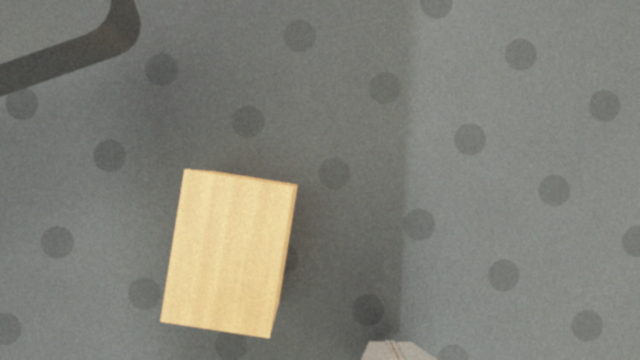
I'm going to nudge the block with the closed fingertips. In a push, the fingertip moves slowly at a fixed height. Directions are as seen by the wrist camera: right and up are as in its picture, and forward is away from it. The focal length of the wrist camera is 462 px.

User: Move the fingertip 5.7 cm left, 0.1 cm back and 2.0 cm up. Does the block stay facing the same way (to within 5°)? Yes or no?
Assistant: No

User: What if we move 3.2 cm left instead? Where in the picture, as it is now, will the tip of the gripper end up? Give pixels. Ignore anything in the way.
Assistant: [282, 358]
